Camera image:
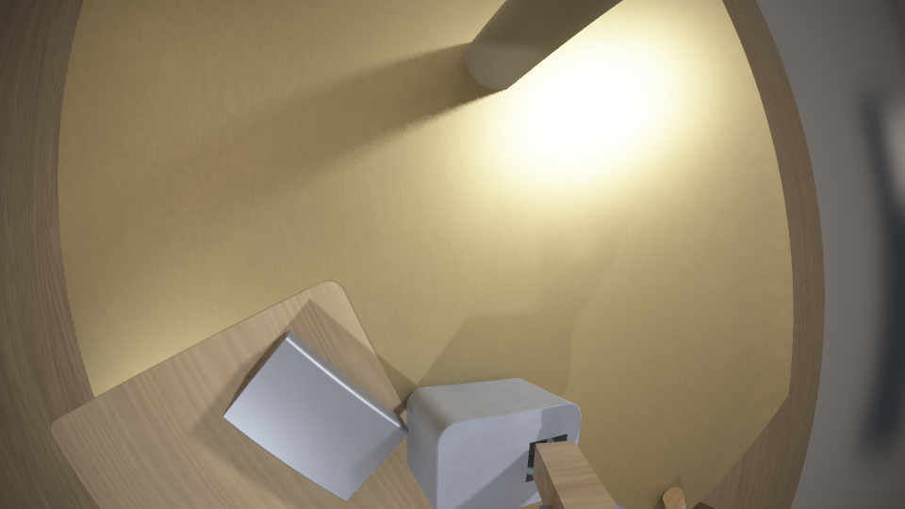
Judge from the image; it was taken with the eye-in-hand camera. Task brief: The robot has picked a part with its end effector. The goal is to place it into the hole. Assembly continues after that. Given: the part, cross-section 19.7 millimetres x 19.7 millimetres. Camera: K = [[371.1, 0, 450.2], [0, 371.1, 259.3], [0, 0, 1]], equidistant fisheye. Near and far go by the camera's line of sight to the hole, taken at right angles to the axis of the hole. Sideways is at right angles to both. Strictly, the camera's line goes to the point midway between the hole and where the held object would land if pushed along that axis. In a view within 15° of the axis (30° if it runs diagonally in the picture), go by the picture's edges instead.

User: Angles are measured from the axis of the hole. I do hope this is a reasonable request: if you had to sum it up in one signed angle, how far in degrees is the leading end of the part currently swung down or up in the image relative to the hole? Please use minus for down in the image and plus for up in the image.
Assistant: +15°

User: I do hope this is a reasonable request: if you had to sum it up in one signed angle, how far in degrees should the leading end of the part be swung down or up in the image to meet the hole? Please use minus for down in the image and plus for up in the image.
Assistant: -15°

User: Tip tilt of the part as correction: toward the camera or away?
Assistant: As correction, the tip should be tilted 15° toward the camera.

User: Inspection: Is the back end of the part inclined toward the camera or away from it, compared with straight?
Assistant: The back end is inclined 15° toward the camera.

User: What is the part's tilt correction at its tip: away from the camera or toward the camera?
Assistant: The tip needs 15° toward the camera.

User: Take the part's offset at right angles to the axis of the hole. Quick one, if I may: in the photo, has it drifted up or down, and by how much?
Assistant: Up, 1.6 mm

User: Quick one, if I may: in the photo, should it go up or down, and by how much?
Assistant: Down, 1.6 mm
